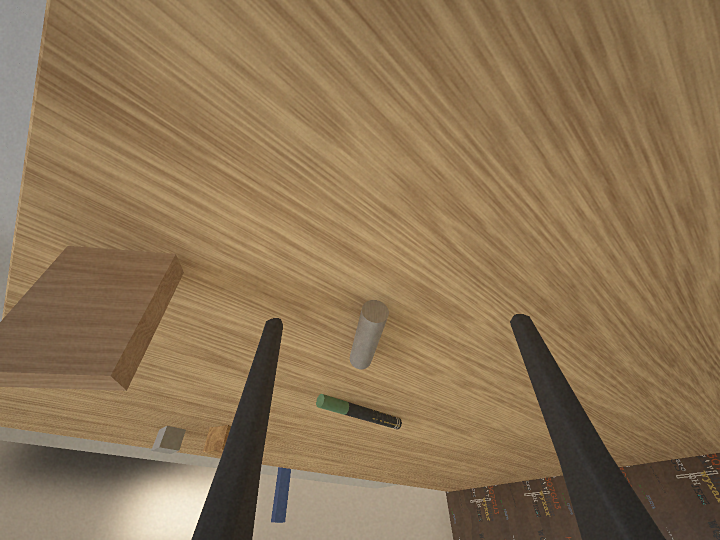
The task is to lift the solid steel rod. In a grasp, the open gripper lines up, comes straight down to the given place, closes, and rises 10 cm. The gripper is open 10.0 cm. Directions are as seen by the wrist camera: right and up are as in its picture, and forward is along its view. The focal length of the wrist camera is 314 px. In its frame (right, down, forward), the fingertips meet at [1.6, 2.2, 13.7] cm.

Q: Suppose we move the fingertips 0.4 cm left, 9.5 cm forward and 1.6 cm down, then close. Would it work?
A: No.
